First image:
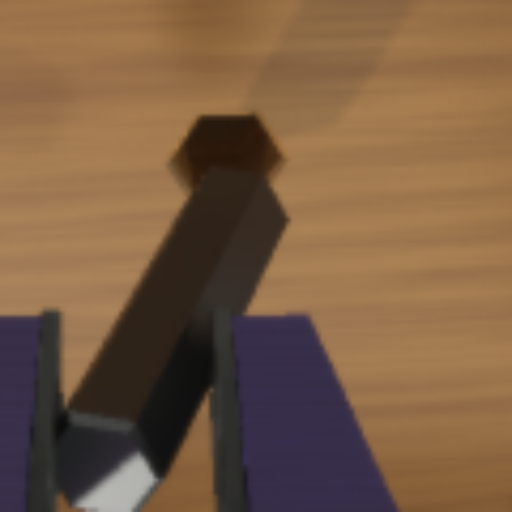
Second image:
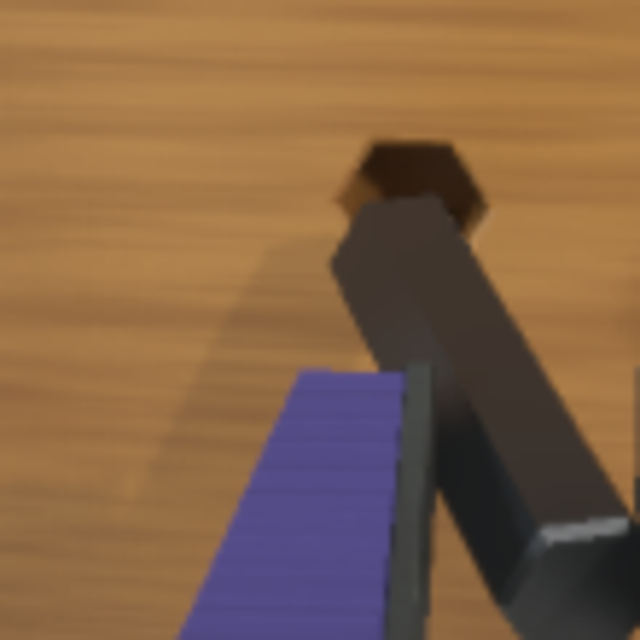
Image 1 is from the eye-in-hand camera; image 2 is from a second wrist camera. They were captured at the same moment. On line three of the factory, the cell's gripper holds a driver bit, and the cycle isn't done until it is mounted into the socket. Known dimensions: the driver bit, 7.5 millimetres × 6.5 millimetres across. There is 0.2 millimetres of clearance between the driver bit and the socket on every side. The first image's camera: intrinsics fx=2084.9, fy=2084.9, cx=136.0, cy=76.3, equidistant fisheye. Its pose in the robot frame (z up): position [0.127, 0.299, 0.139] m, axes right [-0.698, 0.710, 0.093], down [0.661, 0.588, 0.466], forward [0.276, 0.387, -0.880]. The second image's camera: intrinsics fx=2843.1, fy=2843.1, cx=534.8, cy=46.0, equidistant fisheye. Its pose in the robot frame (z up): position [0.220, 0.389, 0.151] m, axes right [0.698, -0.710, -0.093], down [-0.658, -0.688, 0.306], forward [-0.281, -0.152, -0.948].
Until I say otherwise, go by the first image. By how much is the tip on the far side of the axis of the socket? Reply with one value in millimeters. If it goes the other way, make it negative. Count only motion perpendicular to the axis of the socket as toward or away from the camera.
0.0

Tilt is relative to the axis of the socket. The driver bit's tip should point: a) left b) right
a

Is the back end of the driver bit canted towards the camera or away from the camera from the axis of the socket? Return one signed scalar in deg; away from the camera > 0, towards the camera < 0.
-10

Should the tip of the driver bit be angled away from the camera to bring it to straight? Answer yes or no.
no
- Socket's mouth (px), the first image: (227, 160)
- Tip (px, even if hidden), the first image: (237, 209)
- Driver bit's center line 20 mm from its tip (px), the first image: (160, 354)
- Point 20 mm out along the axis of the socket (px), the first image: (268, 318)
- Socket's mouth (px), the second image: (412, 208)
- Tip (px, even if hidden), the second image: (398, 253)
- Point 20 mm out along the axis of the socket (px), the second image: (355, 362)
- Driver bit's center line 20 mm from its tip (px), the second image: (502, 444)
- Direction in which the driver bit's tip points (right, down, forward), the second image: [-0.27, -0.36, 0.89]
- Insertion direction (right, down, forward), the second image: [0.09, -0.31, 0.95]
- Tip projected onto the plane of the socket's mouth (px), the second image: (415, 207)
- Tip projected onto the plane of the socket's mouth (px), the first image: (225, 161)
